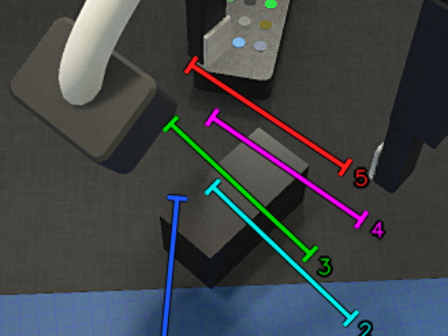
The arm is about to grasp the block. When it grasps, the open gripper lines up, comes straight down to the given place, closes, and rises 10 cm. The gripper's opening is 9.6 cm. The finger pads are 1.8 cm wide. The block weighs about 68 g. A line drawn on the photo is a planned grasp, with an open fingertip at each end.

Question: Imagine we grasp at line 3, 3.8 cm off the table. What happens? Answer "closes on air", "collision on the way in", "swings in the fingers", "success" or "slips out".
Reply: closes on air
